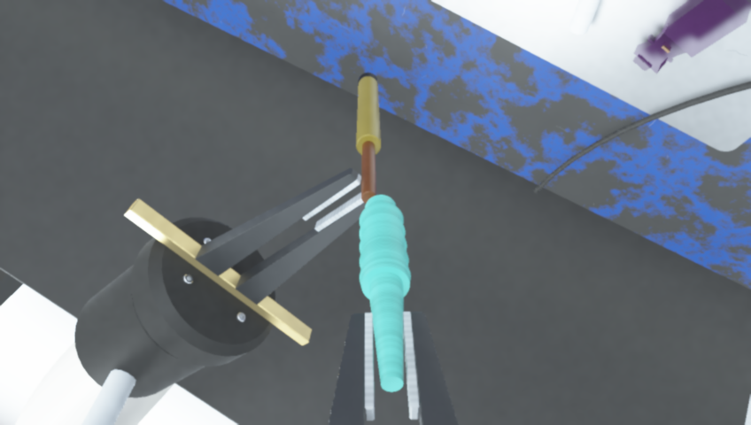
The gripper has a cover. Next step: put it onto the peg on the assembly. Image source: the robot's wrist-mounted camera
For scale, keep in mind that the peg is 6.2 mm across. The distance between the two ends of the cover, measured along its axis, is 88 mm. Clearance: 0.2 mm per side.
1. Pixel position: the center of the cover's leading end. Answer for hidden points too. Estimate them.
[380, 207]

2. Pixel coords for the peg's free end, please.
[368, 198]

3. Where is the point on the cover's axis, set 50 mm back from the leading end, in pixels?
[385, 289]

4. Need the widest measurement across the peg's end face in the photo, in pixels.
13 px

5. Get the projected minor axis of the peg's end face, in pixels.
11 px

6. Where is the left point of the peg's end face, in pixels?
[362, 198]

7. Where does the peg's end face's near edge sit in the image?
[368, 192]

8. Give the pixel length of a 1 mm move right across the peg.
2.4

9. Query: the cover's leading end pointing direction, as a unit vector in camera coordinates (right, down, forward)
[-0.03, -0.54, 0.84]

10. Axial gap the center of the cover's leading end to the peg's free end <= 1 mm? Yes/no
no

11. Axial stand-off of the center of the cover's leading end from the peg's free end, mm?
6.4 mm

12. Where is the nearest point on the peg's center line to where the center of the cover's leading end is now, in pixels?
[368, 206]

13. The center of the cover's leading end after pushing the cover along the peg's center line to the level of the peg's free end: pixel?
[380, 199]

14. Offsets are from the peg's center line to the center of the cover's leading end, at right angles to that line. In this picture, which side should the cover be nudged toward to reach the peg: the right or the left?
It should be nudged toward the left.

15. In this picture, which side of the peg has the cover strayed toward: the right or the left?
It has strayed toward the right.

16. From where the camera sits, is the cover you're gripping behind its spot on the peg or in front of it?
Behind

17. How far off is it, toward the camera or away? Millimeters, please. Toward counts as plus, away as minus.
-0.7 mm
